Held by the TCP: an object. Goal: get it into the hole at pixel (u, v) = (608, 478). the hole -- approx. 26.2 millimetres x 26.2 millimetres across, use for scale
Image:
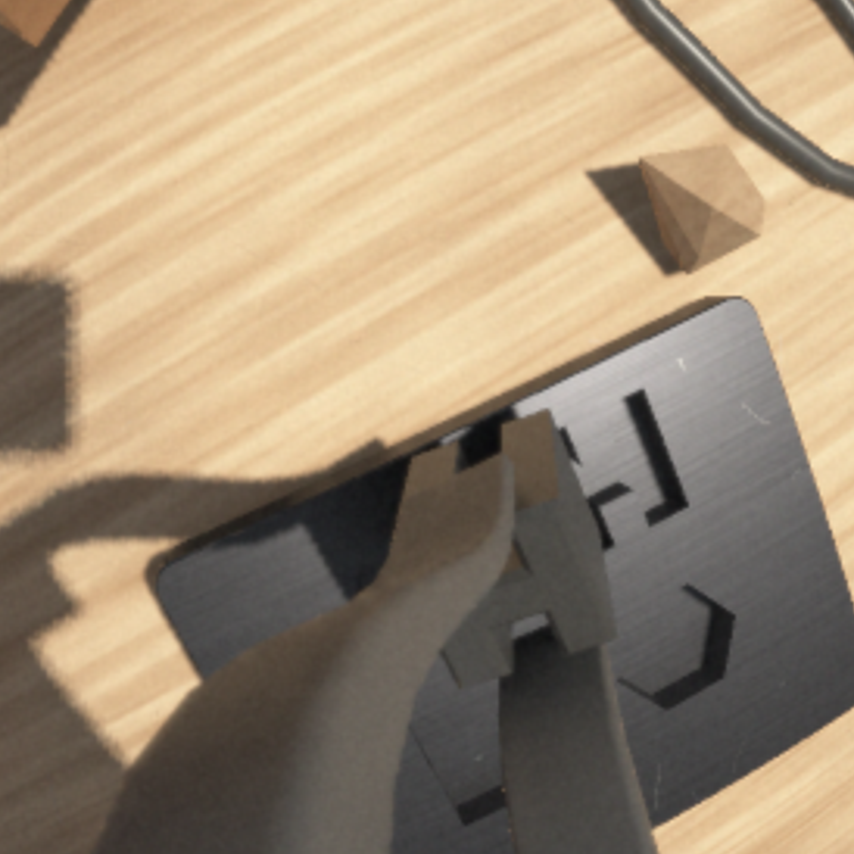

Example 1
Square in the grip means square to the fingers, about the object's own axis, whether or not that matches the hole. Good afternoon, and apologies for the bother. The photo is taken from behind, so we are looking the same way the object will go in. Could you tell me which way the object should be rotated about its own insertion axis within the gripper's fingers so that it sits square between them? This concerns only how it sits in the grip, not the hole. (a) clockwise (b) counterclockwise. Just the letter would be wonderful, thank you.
b
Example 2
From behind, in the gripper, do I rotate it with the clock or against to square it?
against
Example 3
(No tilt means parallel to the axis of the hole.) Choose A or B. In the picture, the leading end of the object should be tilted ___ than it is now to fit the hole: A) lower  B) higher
A
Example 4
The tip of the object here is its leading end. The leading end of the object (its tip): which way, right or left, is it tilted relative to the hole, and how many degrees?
Right, 14°
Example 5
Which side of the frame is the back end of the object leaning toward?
Left
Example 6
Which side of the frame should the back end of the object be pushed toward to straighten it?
Right
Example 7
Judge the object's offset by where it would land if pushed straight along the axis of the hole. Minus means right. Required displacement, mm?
-21.1 mm
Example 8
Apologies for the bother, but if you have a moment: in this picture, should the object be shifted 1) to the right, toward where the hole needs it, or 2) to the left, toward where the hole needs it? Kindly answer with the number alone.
1
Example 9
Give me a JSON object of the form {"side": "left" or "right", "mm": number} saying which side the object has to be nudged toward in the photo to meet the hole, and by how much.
{"side": "right", "mm": 21.1}
